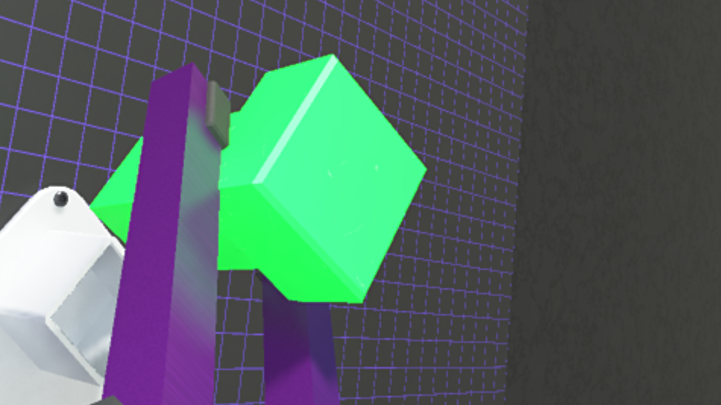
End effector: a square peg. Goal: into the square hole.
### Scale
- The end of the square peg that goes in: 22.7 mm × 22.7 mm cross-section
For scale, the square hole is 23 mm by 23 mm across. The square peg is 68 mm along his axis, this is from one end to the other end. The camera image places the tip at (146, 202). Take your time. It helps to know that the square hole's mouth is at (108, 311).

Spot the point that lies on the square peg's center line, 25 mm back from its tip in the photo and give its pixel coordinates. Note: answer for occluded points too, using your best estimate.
(209, 194)
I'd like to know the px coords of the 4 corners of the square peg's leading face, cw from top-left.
(141, 142), (195, 198), (151, 264), (92, 207)
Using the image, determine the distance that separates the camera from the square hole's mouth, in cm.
23.0 cm
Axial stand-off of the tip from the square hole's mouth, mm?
14.7 mm
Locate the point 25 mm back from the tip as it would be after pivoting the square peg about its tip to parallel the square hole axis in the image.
(221, 207)
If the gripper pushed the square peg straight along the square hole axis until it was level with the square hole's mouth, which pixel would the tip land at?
(107, 200)
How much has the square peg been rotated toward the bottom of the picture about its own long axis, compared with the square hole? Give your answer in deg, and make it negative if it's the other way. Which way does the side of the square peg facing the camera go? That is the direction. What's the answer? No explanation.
3.9
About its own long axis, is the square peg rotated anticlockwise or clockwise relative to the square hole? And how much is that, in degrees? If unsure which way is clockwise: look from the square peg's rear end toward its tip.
3.9° anticlockwise
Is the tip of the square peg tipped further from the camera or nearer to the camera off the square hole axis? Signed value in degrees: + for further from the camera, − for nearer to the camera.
8.9
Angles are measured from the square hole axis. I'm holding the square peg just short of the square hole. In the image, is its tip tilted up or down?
Down
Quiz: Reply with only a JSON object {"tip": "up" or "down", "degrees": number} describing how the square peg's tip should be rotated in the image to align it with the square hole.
{"tip": "up", "degrees": 5.3}
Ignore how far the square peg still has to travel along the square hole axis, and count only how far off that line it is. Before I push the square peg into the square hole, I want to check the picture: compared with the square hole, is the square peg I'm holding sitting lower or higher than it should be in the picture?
higher
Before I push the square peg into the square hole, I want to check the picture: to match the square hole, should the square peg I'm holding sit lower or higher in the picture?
lower
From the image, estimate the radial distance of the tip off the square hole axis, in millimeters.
27.1
